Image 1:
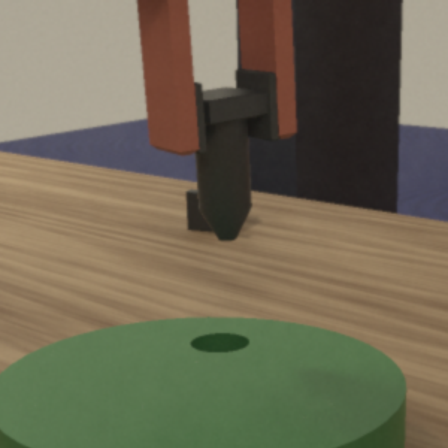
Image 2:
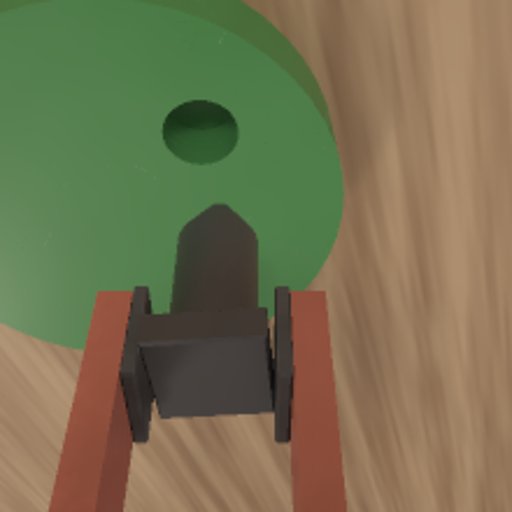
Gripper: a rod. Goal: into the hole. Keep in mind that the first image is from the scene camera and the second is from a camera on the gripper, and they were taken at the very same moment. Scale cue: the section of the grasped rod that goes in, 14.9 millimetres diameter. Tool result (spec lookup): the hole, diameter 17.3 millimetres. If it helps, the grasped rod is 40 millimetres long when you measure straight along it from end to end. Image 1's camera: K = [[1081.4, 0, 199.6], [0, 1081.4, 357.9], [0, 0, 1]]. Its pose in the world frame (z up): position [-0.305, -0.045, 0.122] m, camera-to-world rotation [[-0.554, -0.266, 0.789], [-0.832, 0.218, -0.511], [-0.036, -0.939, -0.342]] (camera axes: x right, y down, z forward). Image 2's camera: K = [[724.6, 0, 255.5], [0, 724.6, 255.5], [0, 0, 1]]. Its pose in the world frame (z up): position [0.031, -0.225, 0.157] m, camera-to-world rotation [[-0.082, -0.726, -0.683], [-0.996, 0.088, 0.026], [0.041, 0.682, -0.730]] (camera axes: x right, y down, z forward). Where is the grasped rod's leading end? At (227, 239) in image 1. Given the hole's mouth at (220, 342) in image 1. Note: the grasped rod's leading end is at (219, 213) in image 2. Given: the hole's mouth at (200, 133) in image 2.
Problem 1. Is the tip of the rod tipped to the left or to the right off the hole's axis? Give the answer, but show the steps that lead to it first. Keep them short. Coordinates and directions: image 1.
Tip at (227, 239)
30 mm back along its center line: (220, 132)
If it were straight, that would be at (224, 131)
The difference has a component of 4.0 px to the left
At about 3.66 px/mm, that's 4.0 / 3.66 = 1.1 mm
Its back end leans asin(1.1 / 30) = 2° that way, so its tip points to the right
=> Right

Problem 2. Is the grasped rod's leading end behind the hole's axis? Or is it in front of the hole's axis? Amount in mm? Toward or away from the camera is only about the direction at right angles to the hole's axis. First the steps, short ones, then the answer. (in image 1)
Image 1: tip at (227, 239), hole at (220, 342)
Image 2: tip at (219, 213), hole at (200, 133)
Let g be the gap along the axis, d the offset away from image 1's camera, and s the offset to the right in image 1
s ≈ 3.1 mm
In image 1 it looks 29.2 mm out along the axis: 0.94 g + 0.33 d = 29.2
In image 2 it looks 15.2 mm out along the axis: 0.55 g - 0.75 d + 0.36 s = 15.2
Solving: g = 29.9 mm, d = 3.2 mm
=> Behind, 3.2 mm
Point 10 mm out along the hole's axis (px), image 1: (218, 309)
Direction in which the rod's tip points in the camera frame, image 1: [0.07, 0.93, 0.36]
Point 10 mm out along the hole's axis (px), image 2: (199, 159)
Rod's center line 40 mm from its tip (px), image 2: (210, 379)
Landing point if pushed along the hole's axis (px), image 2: (219, 128)
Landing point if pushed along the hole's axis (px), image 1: (230, 338)
